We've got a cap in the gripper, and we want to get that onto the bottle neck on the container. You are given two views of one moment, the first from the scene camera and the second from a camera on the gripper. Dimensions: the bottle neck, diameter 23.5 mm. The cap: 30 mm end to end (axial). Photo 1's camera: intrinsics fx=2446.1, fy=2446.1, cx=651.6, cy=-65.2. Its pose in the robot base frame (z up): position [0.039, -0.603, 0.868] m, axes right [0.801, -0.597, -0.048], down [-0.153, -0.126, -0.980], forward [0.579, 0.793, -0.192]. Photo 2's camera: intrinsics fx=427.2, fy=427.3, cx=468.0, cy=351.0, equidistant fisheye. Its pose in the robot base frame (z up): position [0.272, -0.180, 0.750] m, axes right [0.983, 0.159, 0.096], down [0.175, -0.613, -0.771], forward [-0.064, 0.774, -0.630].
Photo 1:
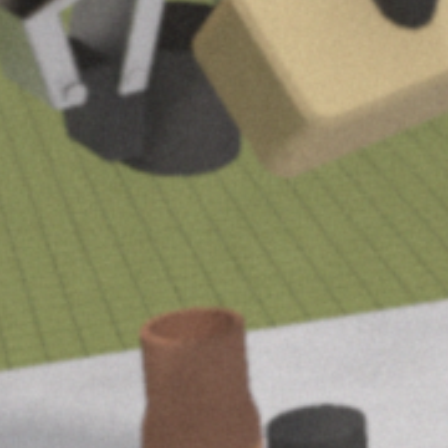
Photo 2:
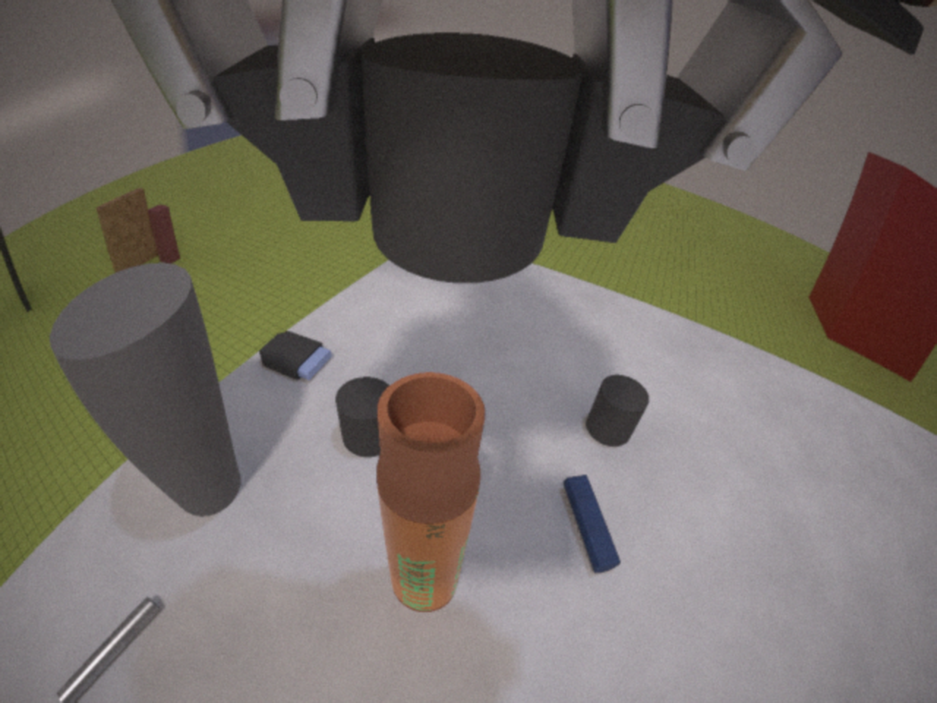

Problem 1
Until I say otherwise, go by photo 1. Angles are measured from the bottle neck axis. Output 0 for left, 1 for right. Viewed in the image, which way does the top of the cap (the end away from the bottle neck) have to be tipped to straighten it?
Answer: 0
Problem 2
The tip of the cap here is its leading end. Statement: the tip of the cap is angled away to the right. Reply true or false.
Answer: false
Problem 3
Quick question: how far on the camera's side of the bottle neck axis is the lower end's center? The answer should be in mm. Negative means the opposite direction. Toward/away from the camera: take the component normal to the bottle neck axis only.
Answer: -5
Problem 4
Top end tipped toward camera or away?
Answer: toward
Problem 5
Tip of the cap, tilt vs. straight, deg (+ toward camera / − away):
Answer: -11.4°
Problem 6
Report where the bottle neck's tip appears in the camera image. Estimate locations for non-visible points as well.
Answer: (191, 324)
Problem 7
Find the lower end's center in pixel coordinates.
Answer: (175, 148)
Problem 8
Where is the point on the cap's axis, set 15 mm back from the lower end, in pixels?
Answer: (177, 87)
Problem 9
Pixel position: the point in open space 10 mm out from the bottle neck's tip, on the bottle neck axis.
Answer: (188, 281)
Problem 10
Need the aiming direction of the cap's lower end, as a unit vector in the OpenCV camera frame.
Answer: [-0.10, 0.93, 0.35]
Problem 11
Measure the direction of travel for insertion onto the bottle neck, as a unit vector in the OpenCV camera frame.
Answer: [0.05, 0.98, 0.19]
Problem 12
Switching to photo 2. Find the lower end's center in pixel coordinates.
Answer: (458, 226)
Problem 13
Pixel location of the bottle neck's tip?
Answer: (431, 407)
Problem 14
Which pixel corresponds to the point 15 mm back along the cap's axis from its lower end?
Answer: (465, 145)
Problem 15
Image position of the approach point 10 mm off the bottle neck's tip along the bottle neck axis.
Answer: (433, 373)
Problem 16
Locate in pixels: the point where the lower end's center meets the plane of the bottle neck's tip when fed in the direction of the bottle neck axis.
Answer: (444, 394)
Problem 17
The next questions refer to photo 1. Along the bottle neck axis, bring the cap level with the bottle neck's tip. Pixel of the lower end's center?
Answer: (190, 317)
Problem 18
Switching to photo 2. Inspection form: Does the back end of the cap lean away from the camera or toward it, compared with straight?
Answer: The back end leans 12.9° toward the camera.
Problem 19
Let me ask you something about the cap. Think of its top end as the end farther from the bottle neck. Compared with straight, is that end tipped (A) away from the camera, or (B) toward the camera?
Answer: B
